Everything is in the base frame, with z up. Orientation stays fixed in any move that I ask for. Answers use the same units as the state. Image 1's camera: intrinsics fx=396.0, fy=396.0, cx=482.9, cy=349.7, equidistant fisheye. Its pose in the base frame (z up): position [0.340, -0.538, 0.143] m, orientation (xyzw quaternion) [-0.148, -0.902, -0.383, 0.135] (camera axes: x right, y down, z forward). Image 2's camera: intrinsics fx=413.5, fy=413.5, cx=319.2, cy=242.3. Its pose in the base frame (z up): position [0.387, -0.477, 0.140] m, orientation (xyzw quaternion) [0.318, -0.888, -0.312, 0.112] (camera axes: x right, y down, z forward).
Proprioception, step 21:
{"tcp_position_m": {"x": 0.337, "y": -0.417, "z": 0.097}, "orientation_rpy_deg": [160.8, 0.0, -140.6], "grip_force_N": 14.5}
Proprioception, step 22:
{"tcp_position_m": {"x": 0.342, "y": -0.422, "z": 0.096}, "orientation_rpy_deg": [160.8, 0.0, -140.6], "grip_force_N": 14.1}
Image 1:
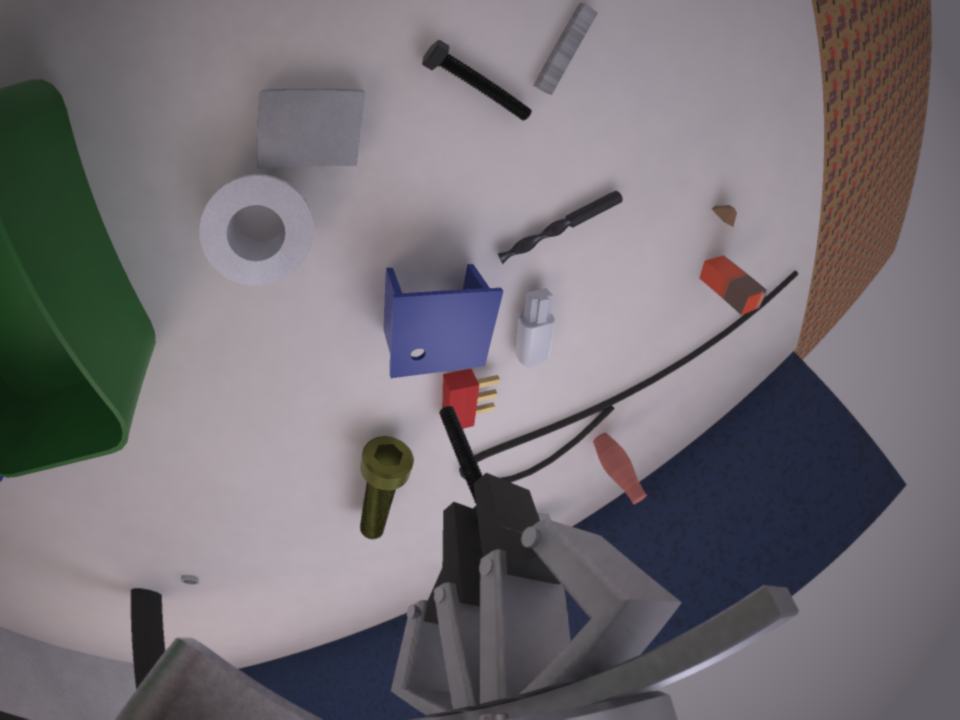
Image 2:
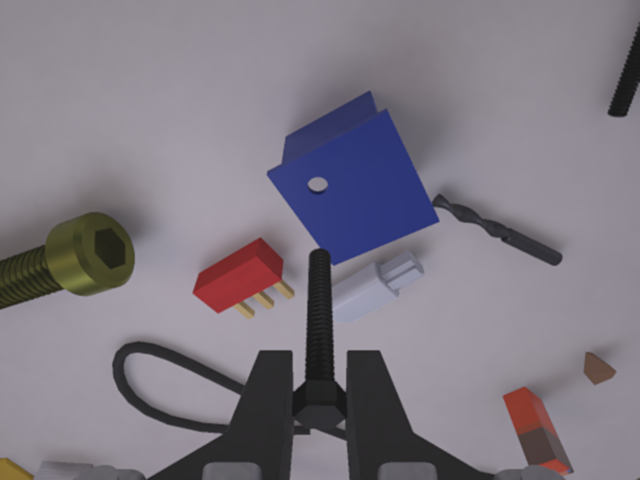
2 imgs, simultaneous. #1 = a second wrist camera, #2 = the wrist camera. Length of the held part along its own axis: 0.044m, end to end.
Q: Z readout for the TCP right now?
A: 0.096 m

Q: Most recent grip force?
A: 14.1 N

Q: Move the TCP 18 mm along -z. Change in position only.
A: {"x": 0.000, "y": 0.000, "z": -0.018}
